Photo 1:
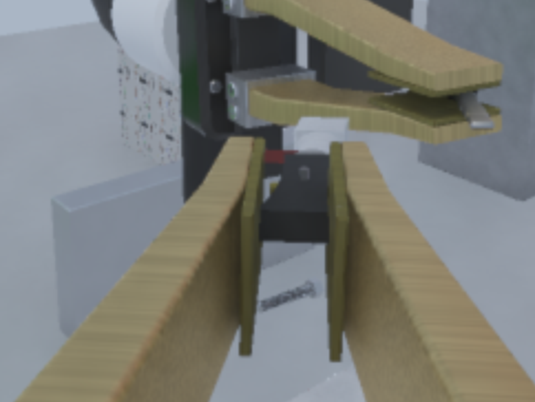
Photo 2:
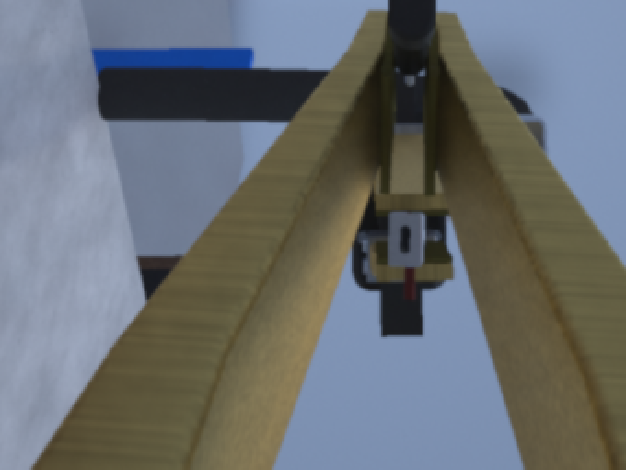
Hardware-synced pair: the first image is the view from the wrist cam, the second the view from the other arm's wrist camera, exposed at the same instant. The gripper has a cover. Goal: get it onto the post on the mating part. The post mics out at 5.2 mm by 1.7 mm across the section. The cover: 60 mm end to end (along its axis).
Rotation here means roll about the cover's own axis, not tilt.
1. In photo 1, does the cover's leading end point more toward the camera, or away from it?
Away
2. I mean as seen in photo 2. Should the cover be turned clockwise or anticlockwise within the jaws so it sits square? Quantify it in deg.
3° anticlockwise
